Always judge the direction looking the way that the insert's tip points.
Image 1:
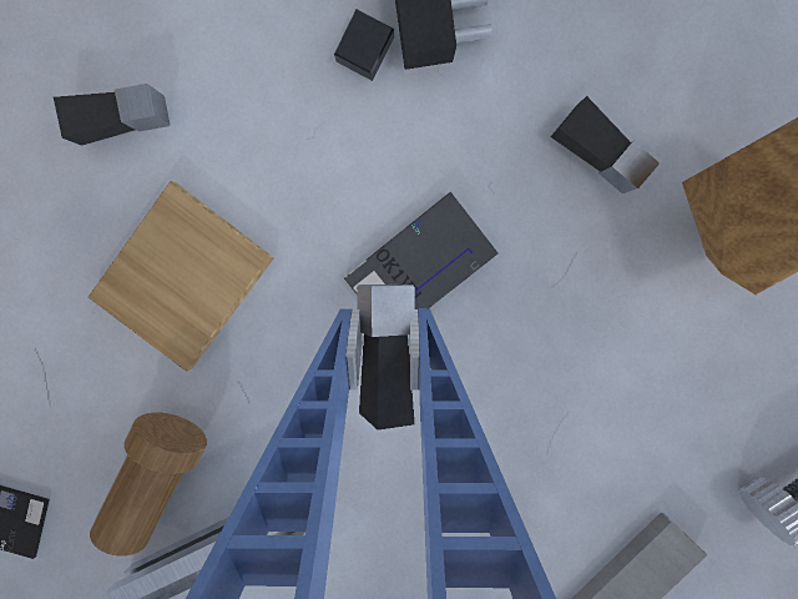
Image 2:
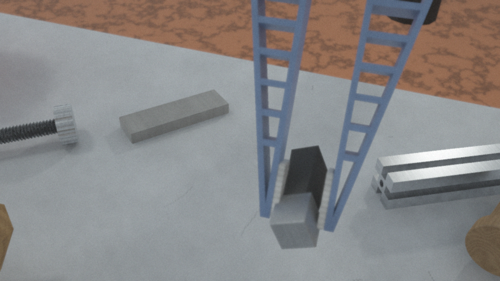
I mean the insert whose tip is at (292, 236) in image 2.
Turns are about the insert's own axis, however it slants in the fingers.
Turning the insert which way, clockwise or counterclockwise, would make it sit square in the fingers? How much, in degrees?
counterclockwise, 24 degrees

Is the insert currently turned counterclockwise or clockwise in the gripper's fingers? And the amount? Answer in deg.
clockwise, 24 degrees
